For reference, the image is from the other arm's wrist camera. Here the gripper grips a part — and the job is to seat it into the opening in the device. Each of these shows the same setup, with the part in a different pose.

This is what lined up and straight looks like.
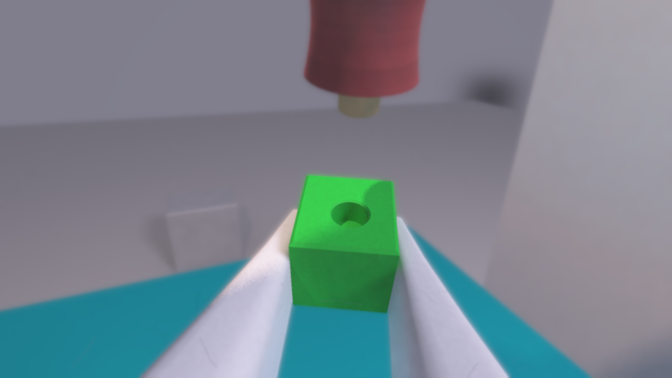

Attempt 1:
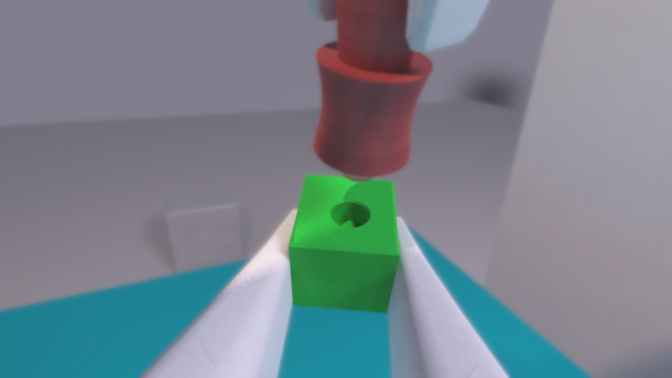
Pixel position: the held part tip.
[358, 171]
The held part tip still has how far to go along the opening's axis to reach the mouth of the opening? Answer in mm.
7.6 mm

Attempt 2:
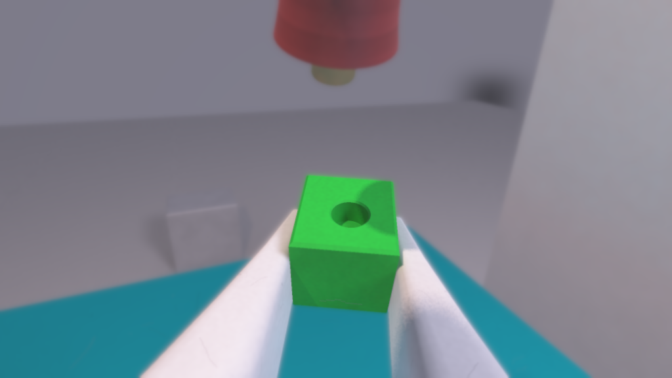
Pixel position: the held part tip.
[332, 74]
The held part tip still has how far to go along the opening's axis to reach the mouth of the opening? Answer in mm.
23.4 mm

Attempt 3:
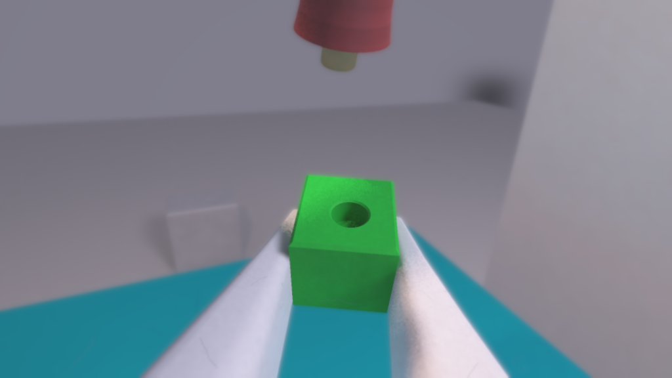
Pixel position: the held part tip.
[337, 64]
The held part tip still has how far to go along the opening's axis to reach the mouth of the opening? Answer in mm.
20.9 mm

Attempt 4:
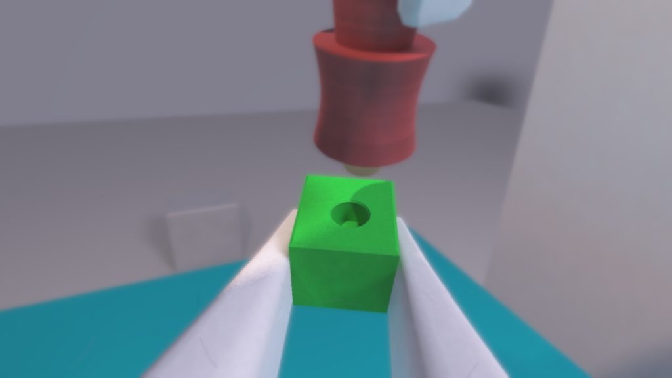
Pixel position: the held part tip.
[361, 166]
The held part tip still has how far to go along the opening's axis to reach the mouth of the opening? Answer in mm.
9.8 mm

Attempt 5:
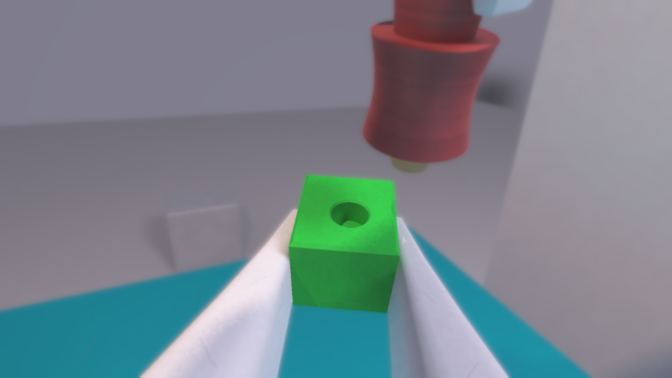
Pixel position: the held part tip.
[409, 162]
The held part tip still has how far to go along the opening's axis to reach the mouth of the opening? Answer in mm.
11.1 mm

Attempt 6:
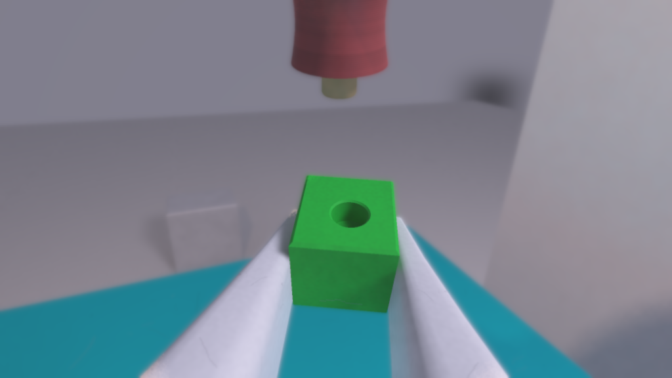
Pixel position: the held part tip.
[339, 92]
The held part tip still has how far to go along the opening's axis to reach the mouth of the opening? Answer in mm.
17.3 mm

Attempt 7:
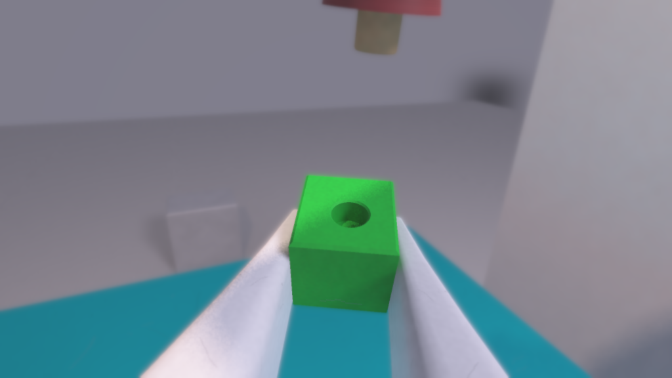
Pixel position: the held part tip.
[375, 51]
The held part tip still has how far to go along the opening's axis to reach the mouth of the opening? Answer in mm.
25.7 mm
